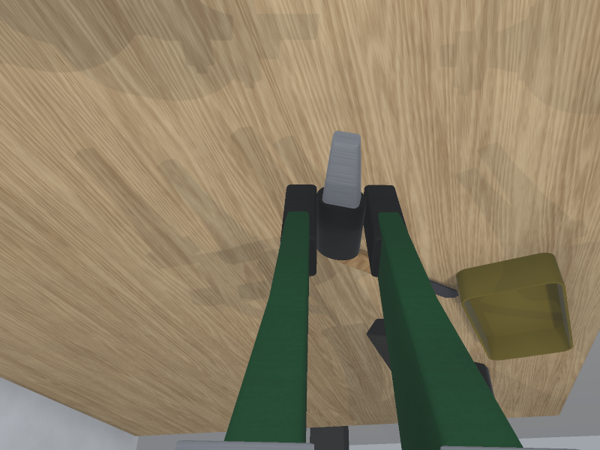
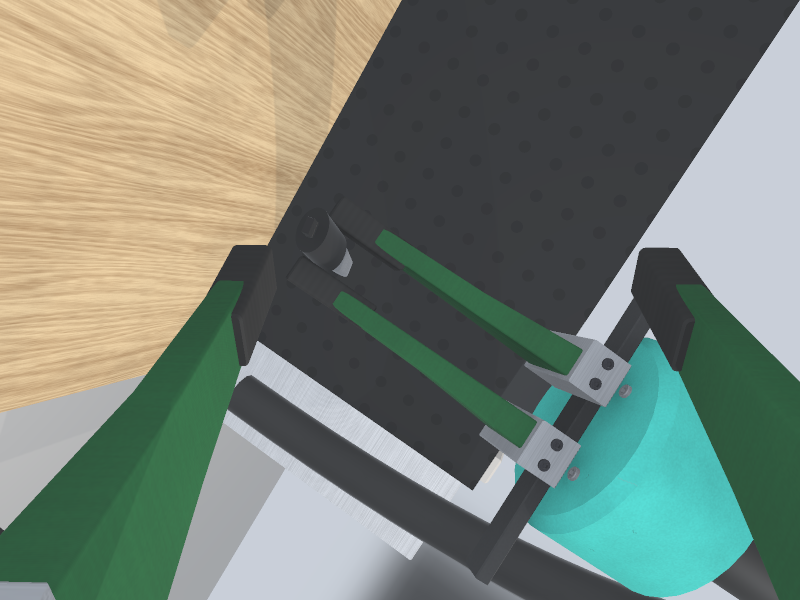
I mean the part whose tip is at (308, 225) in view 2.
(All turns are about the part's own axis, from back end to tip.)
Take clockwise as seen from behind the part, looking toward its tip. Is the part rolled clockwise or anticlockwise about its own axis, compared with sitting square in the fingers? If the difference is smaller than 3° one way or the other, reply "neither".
Clockwise
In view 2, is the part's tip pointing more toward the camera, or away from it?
Toward
